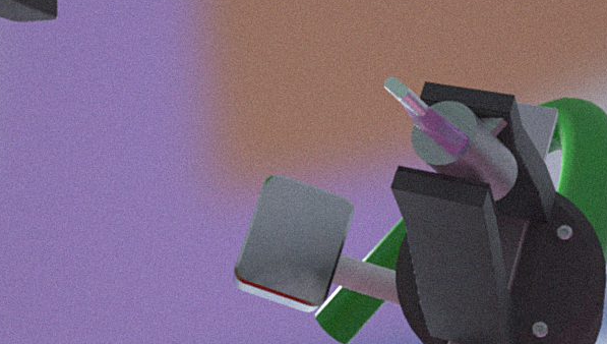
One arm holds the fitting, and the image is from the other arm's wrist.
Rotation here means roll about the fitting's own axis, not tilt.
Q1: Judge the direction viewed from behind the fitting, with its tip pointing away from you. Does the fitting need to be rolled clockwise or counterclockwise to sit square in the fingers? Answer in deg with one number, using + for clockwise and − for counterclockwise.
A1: 31
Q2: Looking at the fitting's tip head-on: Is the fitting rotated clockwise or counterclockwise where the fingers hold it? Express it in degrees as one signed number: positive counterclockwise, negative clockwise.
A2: -31
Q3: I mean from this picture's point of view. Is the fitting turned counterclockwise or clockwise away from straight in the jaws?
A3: clockwise
